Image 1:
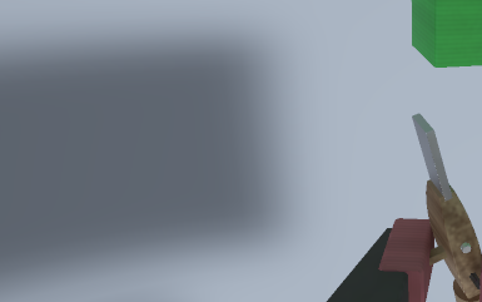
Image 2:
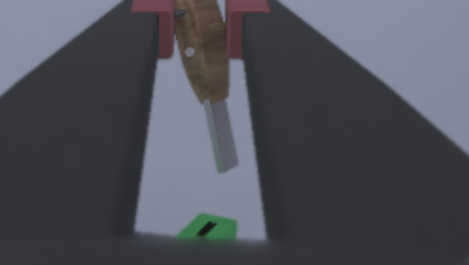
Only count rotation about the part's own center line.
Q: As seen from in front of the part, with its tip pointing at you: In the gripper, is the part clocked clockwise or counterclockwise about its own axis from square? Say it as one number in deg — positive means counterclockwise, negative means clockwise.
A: +28
